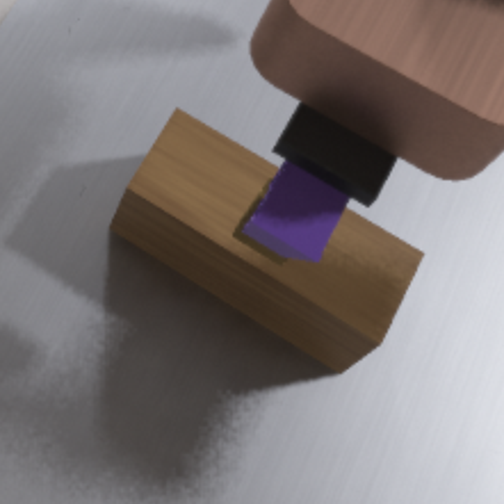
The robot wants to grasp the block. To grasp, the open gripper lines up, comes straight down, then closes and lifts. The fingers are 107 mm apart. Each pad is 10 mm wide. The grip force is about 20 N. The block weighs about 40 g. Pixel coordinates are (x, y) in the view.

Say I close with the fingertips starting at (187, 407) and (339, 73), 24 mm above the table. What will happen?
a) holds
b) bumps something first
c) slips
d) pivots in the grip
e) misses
a
